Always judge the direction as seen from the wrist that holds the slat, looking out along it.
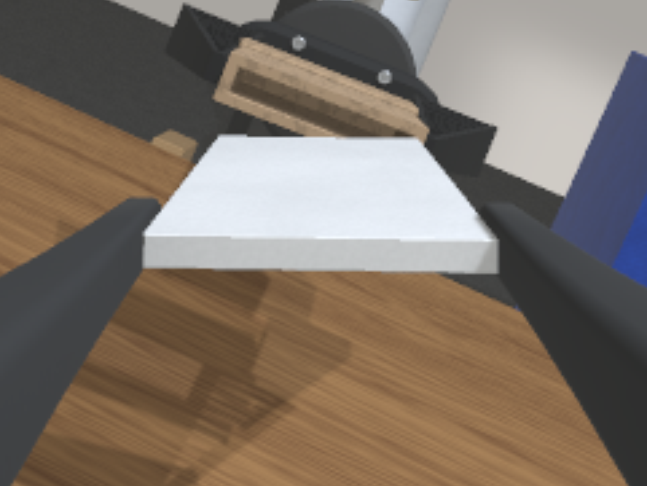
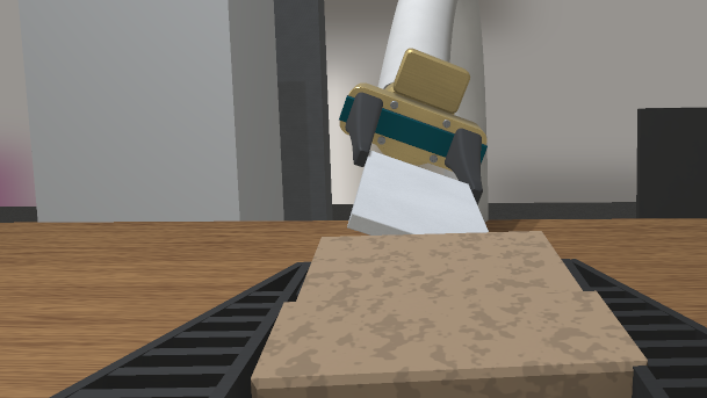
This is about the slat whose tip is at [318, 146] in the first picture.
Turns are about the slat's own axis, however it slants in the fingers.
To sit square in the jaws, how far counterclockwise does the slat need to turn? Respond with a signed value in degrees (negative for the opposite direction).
0
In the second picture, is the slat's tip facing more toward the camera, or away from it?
Toward
